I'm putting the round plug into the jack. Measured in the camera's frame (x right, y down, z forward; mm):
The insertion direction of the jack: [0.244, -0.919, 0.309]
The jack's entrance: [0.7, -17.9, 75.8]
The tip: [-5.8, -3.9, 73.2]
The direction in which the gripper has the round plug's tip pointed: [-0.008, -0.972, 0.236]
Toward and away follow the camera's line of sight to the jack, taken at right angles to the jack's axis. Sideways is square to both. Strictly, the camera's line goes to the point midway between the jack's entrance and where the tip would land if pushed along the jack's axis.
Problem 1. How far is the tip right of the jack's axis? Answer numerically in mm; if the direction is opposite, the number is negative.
-2.6
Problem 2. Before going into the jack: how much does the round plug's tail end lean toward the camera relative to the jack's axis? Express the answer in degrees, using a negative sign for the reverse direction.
-3
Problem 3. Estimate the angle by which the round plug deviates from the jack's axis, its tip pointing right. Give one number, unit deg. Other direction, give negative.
-15
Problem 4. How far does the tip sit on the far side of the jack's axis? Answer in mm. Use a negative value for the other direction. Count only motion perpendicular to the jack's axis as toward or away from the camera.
2.4
